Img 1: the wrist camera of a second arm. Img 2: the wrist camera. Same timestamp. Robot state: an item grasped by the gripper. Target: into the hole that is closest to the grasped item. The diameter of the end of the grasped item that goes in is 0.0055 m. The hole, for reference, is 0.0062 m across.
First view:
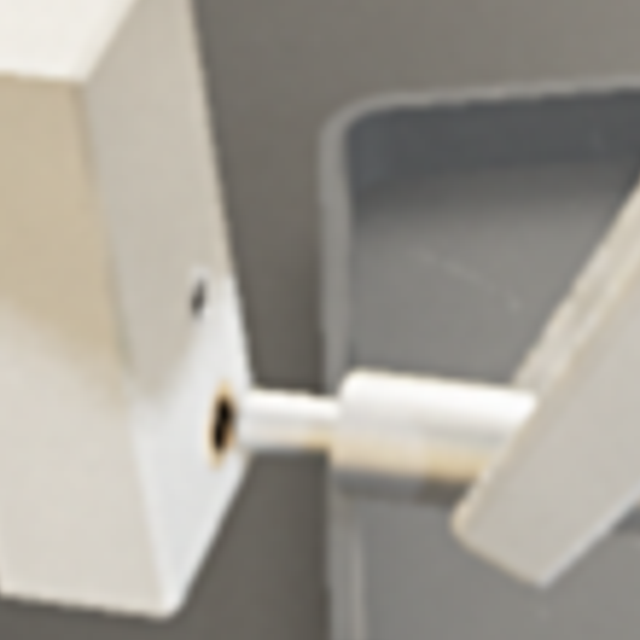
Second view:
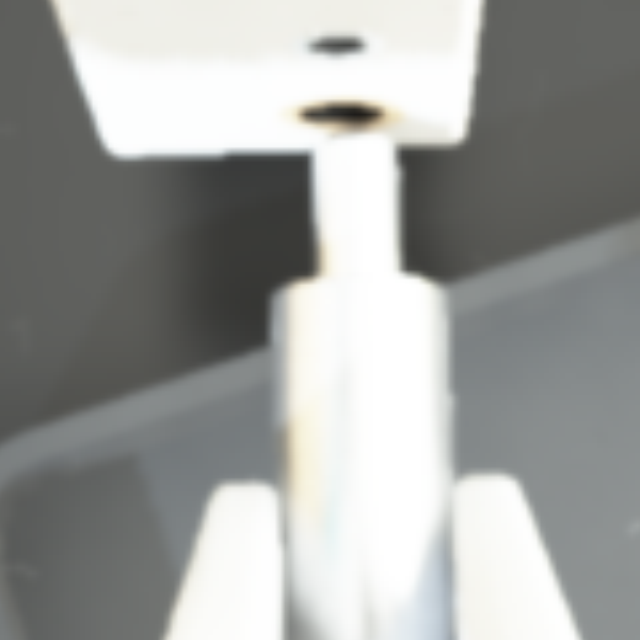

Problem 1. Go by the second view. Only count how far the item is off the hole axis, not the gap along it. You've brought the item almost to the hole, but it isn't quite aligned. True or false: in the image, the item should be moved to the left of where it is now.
True
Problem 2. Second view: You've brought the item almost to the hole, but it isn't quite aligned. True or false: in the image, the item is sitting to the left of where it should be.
False
